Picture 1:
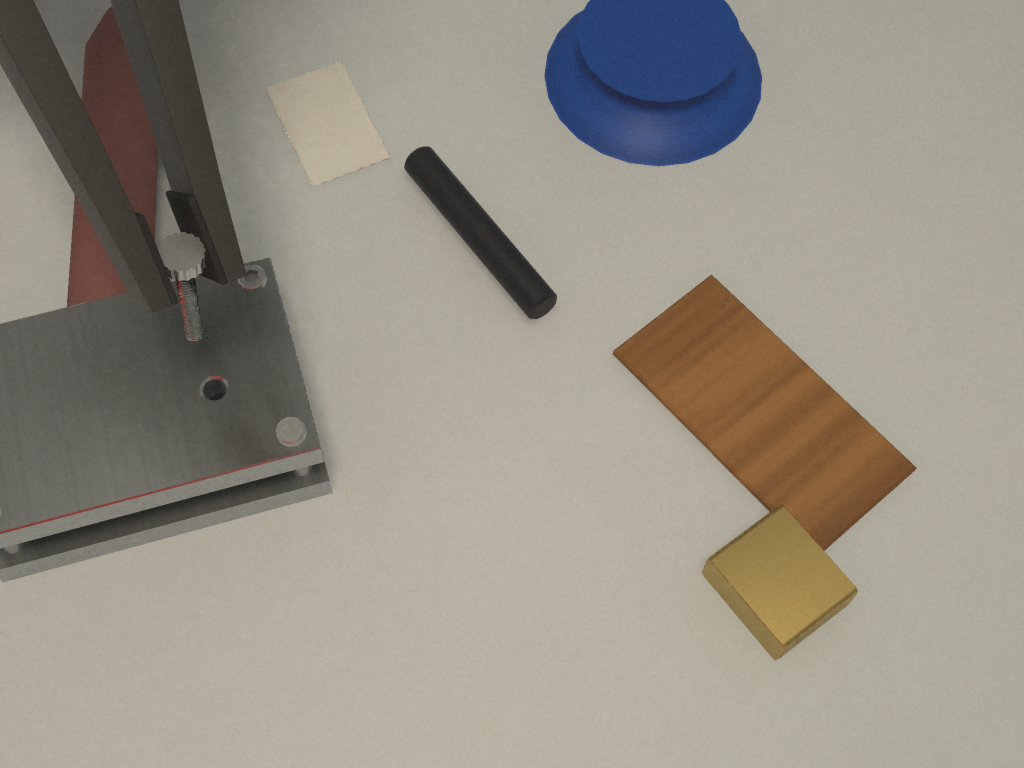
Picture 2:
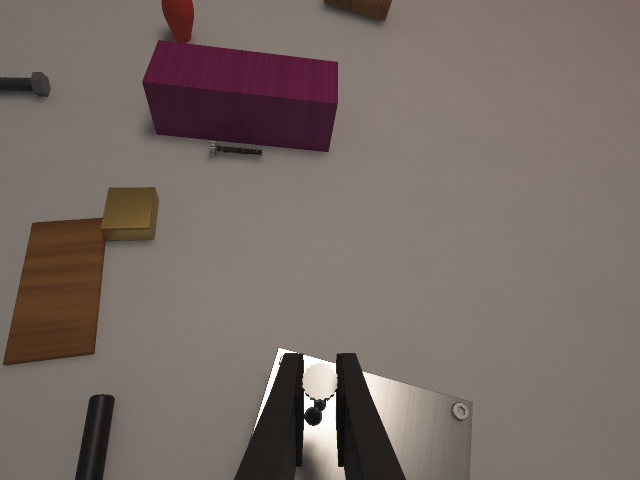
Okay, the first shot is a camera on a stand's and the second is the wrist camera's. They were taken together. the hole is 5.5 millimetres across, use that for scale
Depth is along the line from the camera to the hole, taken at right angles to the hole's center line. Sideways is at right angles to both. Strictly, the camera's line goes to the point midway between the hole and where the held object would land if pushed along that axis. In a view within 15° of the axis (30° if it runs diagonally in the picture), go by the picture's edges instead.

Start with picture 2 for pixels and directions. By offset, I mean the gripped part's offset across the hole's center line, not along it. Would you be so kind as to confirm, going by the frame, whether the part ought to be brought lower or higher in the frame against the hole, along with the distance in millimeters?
Higher, 1.1 mm
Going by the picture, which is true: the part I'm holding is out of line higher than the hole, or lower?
lower
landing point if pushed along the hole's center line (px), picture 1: (213, 384)
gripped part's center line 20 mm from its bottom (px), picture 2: (320, 390)
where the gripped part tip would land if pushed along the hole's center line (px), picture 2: (312, 419)
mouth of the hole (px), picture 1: (214, 388)
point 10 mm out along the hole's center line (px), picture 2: (316, 410)
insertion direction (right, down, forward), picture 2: [-0.12, 0.53, 0.84]
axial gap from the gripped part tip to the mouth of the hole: 24.5 mm
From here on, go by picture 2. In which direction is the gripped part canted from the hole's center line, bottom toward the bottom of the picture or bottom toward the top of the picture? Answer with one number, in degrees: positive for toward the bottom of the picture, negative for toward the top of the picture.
0
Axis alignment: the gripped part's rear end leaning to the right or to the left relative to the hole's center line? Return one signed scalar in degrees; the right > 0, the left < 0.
-7
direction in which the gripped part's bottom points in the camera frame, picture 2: [0.00, 0.54, 0.84]
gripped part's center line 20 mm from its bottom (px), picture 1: (185, 282)
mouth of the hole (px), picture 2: (313, 416)
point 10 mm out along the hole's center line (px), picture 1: (206, 369)
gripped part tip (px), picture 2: (320, 405)
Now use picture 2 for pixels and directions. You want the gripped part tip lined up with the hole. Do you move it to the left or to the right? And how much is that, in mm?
right, 0.5 mm
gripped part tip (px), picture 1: (193, 334)
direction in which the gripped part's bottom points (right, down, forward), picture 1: [-0.11, 0.50, 0.86]
